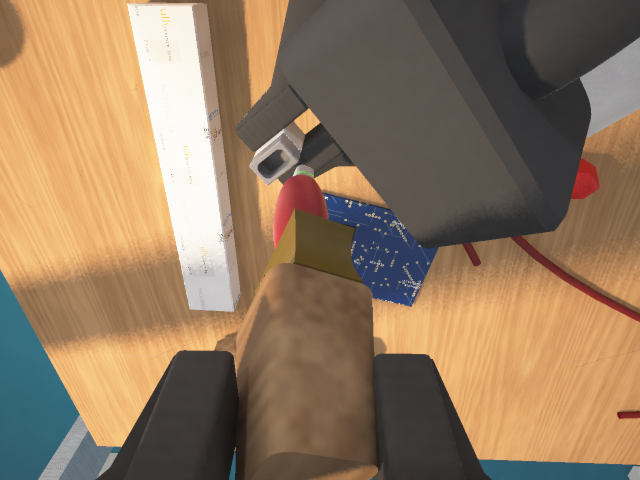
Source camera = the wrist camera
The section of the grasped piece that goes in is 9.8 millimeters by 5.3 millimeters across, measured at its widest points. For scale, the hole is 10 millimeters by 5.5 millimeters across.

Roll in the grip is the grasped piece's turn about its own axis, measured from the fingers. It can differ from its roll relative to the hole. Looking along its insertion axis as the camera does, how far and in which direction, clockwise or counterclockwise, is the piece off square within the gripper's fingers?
It's 22.8° clockwise off square in the fingers.
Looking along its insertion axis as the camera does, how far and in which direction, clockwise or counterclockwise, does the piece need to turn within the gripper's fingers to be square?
It needs to turn 22.8° counterclockwise in the fingers.
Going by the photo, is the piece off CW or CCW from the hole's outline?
It's off 26.9° CCW.
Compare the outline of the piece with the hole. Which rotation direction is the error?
Counterclockwise
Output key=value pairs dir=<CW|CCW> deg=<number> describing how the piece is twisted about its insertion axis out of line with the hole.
dir=CCW deg=26.9
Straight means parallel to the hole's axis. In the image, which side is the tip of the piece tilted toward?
Left
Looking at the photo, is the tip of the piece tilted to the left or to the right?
To the left.
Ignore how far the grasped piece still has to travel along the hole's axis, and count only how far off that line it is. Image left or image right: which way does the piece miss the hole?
Image right
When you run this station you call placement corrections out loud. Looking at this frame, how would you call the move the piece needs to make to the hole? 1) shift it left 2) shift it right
1
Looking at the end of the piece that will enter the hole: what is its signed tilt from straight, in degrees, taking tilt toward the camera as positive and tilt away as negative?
4.7°
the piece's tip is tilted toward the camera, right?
yes
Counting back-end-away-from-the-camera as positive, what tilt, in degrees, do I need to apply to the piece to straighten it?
-4.7 degrees
